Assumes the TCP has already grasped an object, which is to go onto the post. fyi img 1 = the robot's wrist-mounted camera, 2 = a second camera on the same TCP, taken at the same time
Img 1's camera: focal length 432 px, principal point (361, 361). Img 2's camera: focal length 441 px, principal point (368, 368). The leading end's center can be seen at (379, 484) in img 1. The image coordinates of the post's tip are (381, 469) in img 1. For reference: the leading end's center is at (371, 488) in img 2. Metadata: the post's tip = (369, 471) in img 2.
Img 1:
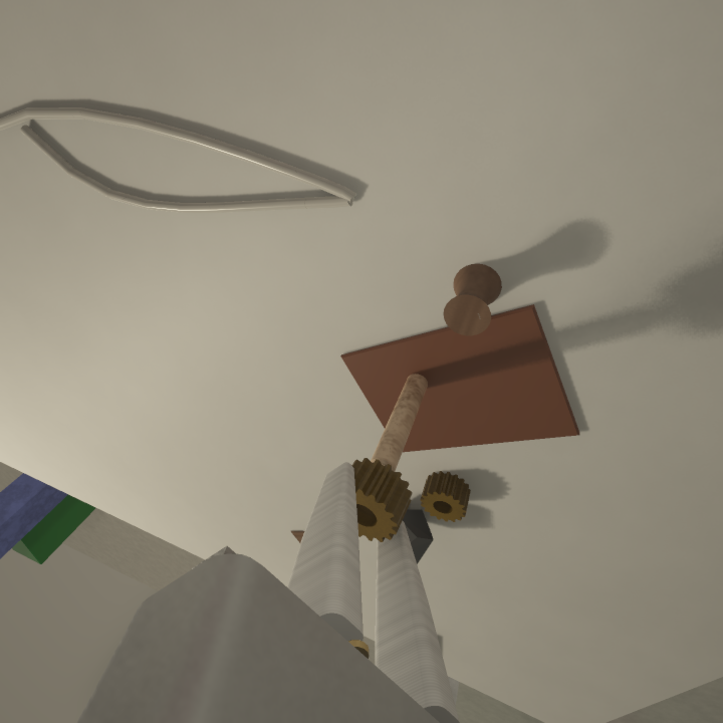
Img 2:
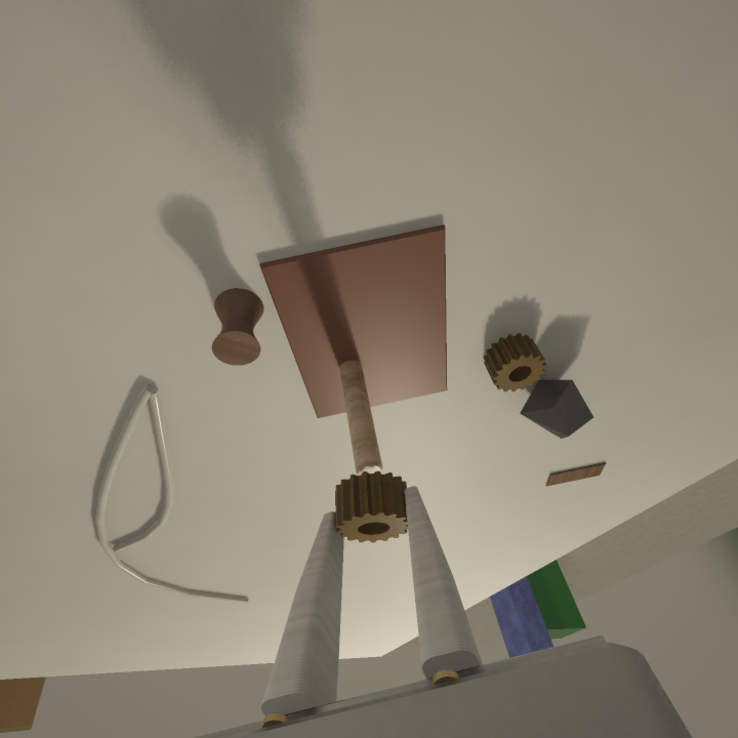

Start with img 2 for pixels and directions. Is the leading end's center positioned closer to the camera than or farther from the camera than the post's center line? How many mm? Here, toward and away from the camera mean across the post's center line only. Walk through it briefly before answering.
Img 2: leading end at (371, 488), post at (369, 471)
Img 1: leading end at (379, 484), post at (381, 469)
Let g be the gap along the axis, d the offset away from img 2's camera, and s the offset to the right in img 2
s ≈ -0.6 mm
In img 2 it looks 5.4 mm out along the axis: 0.87 g + 0.5 d = 5.4
In img 1 it looks 1.3 mm across the axis (right is positive): -0.77 d + 0.63 s = 1.3
Solving: g = 7.5 mm, d = -2.2 mm
Answer: Closer, 2.2 mm

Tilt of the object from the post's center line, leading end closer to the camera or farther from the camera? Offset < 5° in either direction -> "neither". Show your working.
If it were straight, the object would be seen about 62° from end-on
It's seen about 64° from end-on
Its back end leans 64 - 62 = 2° farther from the camera, so its leading end points closer to the camera
Answer: neither
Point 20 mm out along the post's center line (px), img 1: (361, 516)
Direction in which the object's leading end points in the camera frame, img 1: [0.42, -0.50, 0.76]
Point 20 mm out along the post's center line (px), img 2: (379, 526)
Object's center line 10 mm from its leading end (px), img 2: (373, 517)
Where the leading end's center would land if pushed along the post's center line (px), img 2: (367, 468)
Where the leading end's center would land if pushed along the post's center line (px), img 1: (385, 468)
